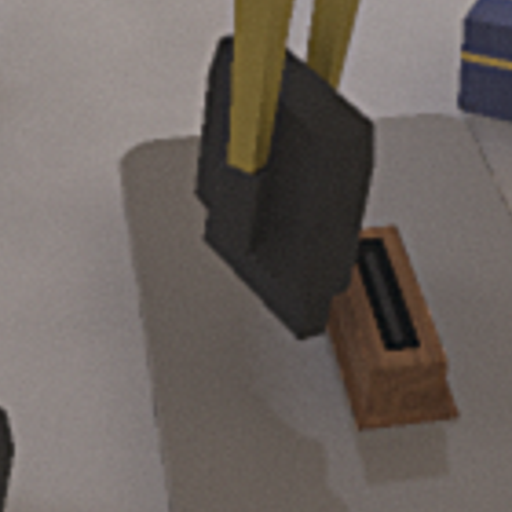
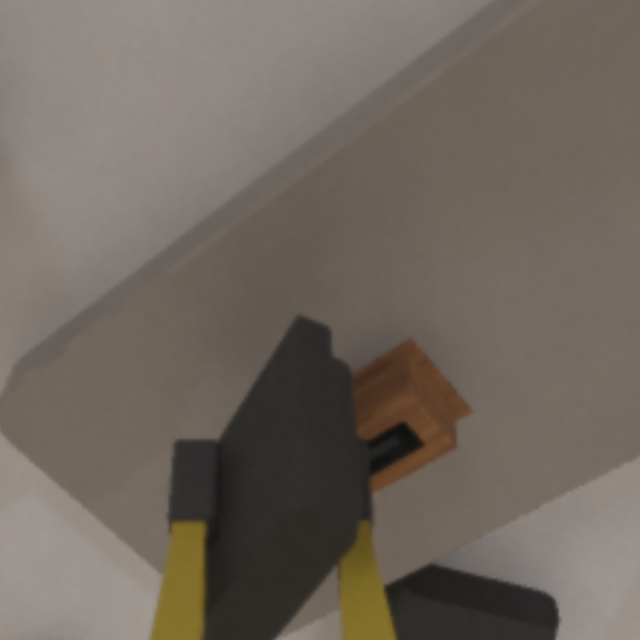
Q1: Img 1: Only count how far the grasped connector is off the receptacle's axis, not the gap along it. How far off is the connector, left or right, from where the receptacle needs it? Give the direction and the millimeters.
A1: 20 mm left
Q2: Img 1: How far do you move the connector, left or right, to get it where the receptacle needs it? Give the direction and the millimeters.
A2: 20 mm right
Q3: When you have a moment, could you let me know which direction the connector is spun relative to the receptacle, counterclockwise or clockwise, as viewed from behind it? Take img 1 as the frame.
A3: Counterclockwise
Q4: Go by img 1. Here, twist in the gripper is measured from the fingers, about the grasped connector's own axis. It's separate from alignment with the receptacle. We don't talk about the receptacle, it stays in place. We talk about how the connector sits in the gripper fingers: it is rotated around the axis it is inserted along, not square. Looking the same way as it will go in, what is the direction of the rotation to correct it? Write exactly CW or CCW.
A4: CCW
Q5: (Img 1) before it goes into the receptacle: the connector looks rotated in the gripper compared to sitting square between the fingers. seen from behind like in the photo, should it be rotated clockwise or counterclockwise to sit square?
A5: counterclockwise
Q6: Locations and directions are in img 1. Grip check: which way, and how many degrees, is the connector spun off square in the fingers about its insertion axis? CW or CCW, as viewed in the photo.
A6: CW 27°
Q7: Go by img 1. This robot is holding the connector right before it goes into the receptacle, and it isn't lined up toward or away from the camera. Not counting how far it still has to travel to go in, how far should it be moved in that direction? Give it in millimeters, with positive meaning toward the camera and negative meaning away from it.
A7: -1 mm
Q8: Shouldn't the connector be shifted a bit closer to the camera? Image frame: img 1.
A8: No
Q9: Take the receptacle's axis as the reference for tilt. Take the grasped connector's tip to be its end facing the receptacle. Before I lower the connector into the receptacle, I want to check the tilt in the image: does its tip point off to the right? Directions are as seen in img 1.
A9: No
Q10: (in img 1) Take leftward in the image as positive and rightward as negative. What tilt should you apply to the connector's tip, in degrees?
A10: -9°
